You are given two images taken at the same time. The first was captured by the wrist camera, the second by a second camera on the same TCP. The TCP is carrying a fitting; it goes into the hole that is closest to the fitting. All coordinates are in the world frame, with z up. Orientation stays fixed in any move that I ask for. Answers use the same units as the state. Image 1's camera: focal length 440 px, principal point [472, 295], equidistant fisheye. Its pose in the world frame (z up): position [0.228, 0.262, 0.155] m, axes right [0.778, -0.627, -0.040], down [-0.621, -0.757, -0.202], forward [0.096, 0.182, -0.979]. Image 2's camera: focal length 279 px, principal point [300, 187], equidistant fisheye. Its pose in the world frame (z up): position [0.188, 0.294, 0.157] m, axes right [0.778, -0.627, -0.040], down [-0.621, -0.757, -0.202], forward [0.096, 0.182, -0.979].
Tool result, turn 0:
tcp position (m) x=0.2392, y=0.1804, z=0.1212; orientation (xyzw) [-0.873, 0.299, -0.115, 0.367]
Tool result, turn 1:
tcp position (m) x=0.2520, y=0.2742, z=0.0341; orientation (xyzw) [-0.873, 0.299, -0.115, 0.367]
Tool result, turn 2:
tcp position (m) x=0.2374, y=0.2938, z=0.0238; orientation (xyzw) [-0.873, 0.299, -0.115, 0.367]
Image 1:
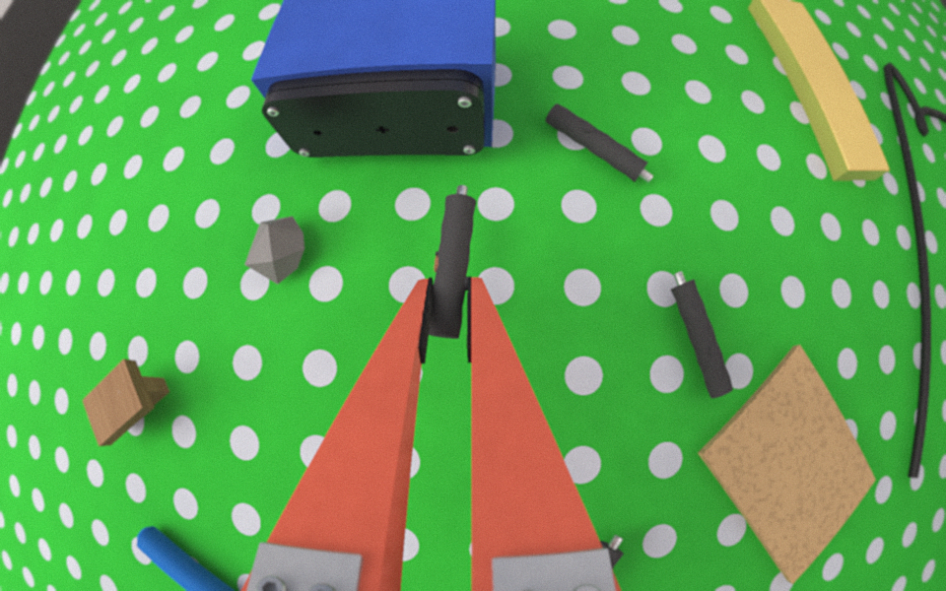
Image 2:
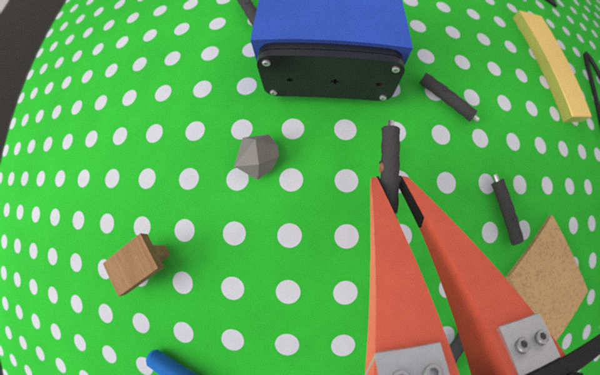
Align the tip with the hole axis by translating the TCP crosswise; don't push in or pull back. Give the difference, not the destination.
x=-0.0036, y=0.0033, z=-0.0003

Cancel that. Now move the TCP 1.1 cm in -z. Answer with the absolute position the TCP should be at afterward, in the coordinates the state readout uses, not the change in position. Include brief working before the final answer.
Now at x=0.2374, y=0.2938, z=0.0238
Move by x=0.0000, y=0.0000, z=-0.0110
x: 0.2374 + 0.0000 = 0.2374
y: 0.2938 + 0.0000 = 0.2938
z: 0.0238 - 0.0110 = 0.0128
=> x=0.2374, y=0.2938, z=0.0128
